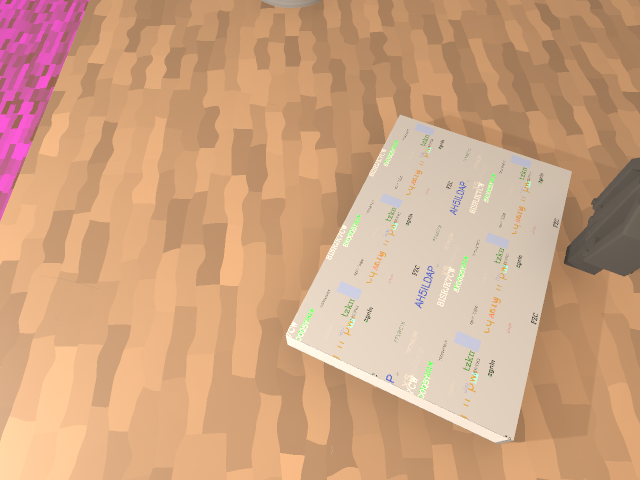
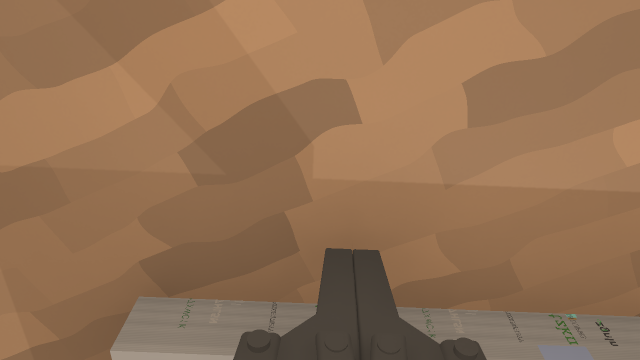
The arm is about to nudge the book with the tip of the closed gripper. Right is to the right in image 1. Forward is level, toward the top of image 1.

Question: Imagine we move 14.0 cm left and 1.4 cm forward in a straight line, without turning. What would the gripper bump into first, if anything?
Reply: The book
